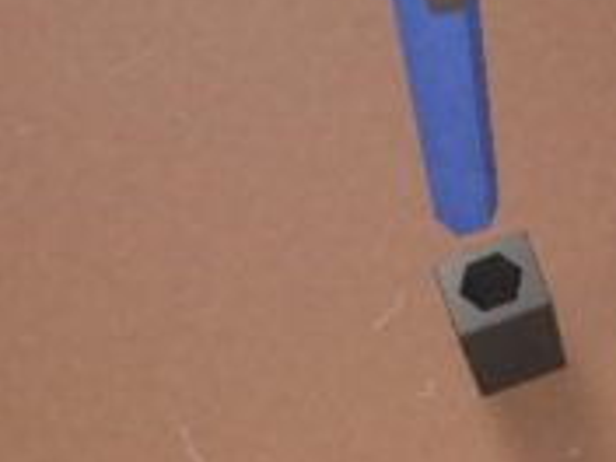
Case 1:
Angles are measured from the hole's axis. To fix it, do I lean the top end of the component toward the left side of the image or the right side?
Left side
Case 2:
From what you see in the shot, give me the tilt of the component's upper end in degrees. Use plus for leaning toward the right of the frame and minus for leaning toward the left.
6°
